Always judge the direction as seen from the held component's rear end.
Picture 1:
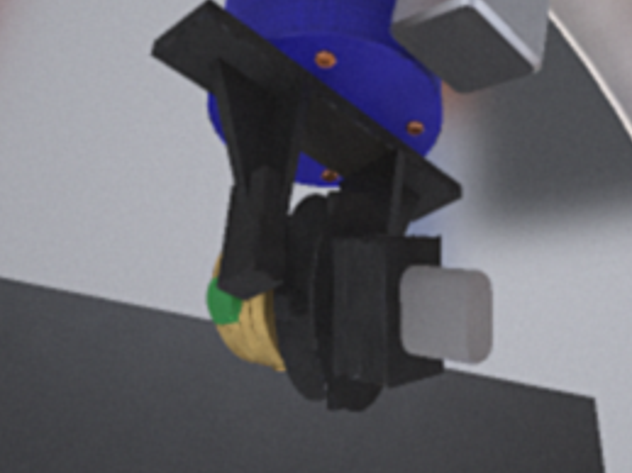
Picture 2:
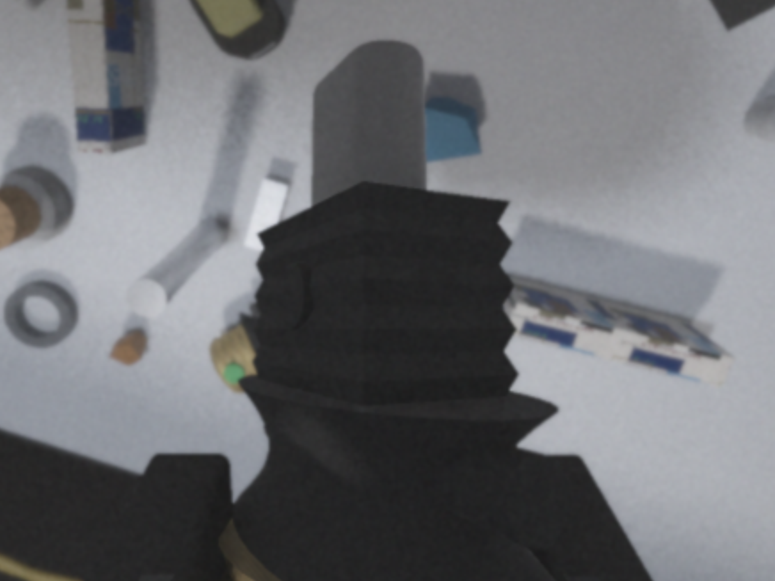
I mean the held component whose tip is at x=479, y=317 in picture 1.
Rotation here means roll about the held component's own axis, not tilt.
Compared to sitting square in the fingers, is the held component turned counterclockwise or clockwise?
clockwise
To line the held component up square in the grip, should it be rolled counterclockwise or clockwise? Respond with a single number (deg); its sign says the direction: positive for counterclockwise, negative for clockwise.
27.6
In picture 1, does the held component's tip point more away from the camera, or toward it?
toward
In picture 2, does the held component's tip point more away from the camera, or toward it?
away
